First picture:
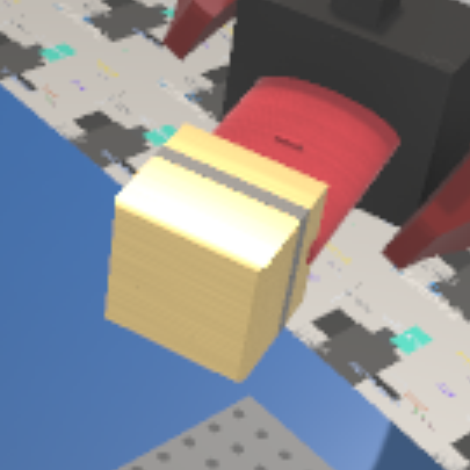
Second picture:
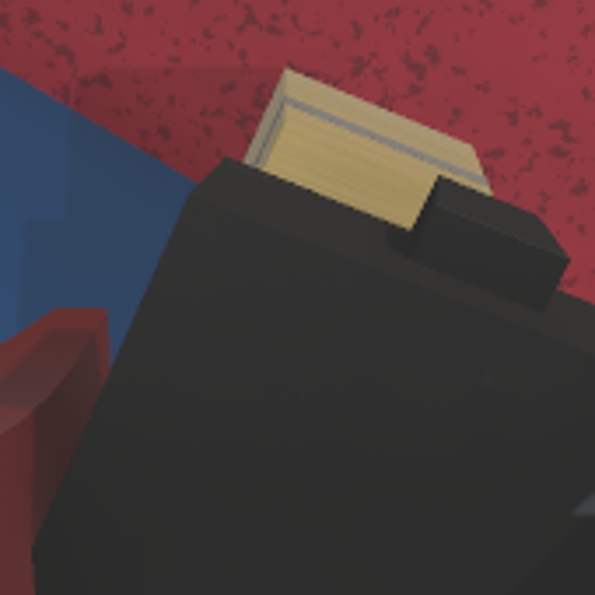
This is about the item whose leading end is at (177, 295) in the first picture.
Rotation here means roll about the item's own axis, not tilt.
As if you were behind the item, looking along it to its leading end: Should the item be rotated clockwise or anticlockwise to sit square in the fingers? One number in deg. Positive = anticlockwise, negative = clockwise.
+24
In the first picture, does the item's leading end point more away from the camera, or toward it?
toward
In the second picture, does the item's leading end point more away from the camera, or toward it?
away
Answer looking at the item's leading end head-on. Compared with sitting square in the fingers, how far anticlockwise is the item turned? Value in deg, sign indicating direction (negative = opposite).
+24
